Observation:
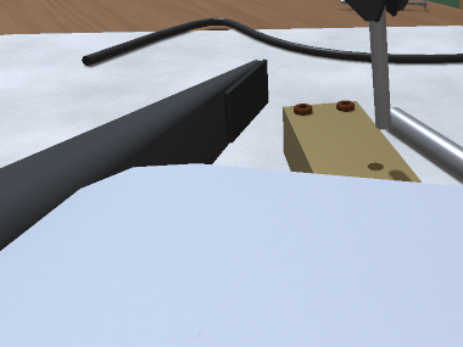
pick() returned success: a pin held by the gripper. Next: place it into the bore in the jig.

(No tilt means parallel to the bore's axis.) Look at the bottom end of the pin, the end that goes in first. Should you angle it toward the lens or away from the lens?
toward
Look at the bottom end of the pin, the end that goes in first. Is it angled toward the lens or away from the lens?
away
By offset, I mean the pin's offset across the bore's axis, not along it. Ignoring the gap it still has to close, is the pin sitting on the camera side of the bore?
No
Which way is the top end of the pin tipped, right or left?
It's tipped left.
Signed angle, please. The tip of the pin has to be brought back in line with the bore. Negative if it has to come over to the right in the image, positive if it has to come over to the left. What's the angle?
6°
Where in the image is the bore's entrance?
(375, 166)
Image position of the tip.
(383, 126)
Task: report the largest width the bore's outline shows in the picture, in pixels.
16 px
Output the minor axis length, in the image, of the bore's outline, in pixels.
8 px
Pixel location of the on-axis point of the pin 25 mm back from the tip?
(378, 37)
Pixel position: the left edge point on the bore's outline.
(367, 166)
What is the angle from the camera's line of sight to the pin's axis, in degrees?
59 degrees
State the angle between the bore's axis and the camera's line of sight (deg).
61 degrees
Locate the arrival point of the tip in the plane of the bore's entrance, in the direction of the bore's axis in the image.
(381, 164)
